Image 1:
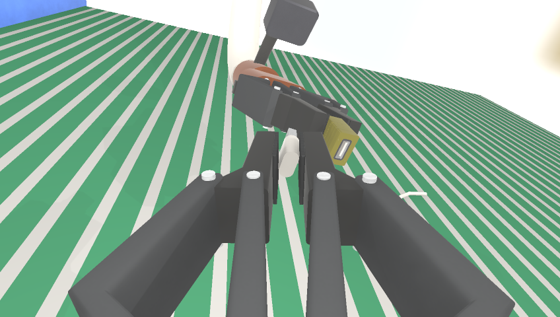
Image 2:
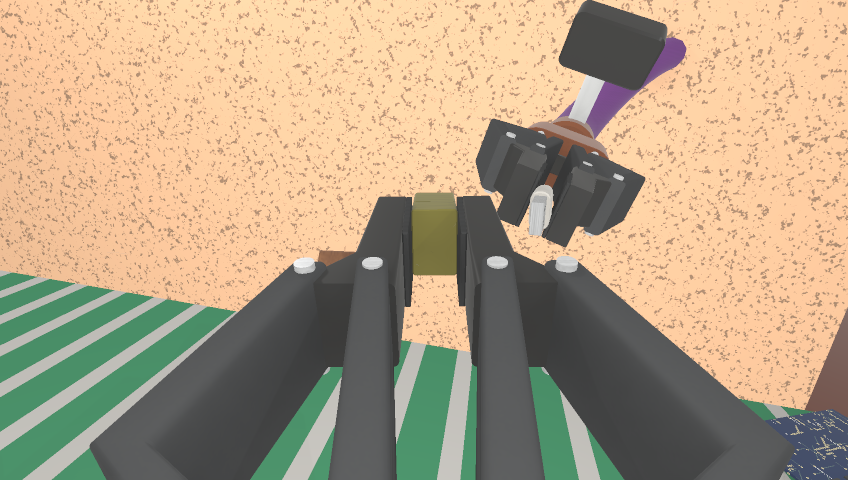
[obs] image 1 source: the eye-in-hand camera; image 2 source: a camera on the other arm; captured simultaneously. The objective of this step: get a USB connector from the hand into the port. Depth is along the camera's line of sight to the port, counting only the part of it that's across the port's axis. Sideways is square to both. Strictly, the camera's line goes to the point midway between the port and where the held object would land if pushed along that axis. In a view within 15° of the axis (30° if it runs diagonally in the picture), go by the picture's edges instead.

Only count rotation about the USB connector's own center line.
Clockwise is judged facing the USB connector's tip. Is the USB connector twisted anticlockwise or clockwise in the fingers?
anticlockwise
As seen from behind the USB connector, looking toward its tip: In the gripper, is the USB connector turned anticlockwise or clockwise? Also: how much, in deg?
clockwise, 18°
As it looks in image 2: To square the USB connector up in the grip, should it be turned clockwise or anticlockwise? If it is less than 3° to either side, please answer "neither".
clockwise
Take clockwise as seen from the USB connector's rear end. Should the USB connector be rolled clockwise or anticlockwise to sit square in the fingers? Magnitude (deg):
anticlockwise, 18°
